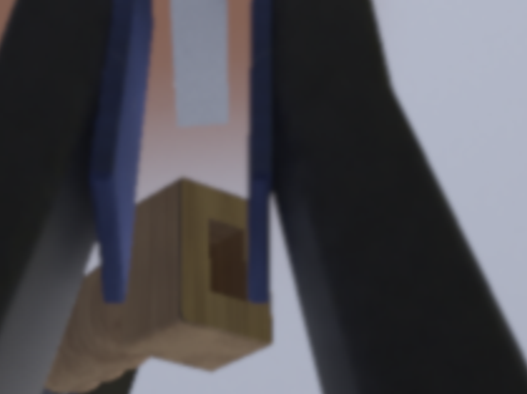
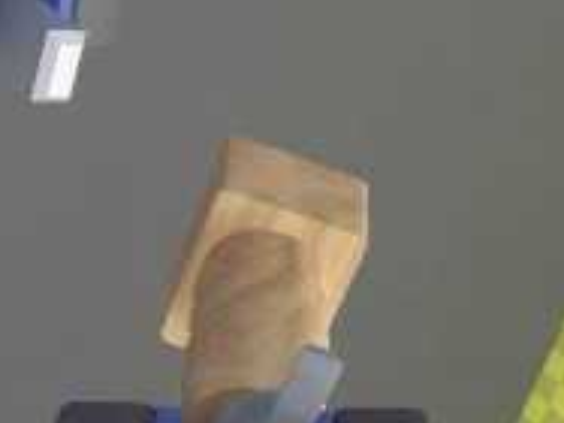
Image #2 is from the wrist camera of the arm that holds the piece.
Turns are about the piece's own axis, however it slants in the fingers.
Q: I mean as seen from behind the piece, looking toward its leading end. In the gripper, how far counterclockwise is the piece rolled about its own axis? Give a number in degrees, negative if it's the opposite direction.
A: -20

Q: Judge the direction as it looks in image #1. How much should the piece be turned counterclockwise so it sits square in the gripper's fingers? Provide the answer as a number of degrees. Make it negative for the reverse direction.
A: -20

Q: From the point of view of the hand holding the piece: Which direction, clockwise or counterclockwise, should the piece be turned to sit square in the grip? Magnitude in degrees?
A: Counterclockwise, 20°

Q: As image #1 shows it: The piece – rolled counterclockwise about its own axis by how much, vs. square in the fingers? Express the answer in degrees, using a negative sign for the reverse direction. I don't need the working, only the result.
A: 20
